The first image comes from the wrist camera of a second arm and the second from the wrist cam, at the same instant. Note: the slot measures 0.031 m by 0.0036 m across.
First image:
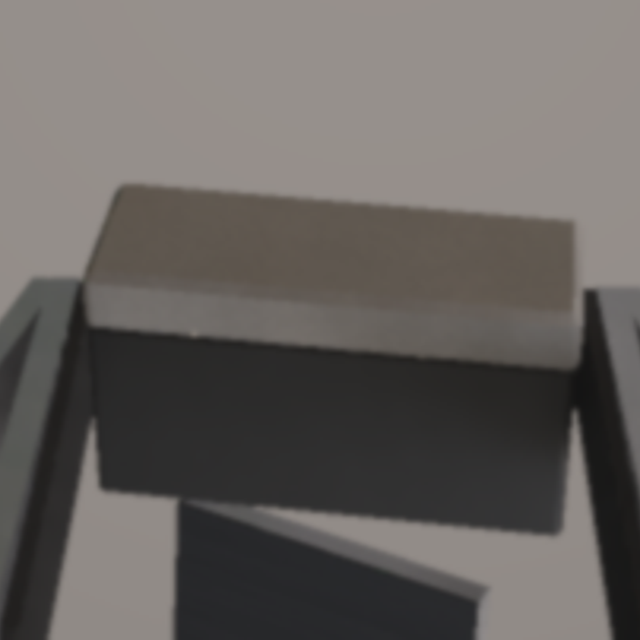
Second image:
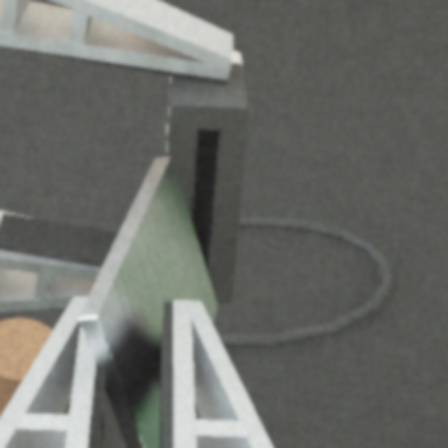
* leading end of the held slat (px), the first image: (329, 541)
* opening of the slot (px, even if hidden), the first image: (336, 457)
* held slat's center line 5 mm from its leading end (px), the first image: (326, 589)
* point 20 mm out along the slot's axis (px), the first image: (335, 612)
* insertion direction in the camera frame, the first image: [0.02, -0.88, -0.47]
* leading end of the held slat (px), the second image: (187, 233)
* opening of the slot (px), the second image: (203, 209)
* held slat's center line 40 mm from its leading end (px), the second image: (126, 394)
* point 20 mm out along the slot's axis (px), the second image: (206, 277)
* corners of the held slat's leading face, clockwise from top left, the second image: (155, 157), (171, 155), (218, 305), (203, 307)
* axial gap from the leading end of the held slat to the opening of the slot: 7 mm
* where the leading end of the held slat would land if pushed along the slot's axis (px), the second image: (187, 209)
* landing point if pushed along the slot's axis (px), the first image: (329, 481)
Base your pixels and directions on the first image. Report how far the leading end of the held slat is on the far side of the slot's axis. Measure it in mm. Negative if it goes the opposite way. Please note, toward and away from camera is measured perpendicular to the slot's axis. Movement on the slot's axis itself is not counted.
-3
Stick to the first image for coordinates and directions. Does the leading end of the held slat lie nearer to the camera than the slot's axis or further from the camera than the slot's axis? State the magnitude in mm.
nearer, 3 mm
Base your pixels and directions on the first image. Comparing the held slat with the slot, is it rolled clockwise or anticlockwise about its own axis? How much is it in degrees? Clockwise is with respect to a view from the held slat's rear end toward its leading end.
anticlockwise, 19 degrees
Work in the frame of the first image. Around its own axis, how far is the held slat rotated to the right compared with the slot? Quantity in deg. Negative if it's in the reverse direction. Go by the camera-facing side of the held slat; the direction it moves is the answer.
-19
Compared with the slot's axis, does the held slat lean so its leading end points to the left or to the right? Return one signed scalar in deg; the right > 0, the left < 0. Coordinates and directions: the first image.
2
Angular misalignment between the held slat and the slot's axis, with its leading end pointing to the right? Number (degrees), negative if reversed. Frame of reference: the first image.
2
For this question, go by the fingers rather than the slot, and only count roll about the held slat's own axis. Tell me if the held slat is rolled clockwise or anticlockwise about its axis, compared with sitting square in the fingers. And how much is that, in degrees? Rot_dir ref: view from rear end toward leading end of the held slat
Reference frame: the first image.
anticlockwise, 19 degrees
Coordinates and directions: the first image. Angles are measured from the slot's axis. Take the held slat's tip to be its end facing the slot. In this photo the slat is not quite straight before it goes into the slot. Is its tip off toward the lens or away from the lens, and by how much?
Away from the lens, 13°
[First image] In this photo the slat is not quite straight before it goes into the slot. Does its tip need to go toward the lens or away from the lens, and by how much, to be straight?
Toward the lens, 13°
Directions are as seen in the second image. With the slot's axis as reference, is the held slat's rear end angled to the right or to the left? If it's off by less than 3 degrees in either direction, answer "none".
left
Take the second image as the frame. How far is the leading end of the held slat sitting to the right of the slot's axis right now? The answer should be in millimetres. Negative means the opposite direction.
-3
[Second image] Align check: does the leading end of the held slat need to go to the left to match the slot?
no
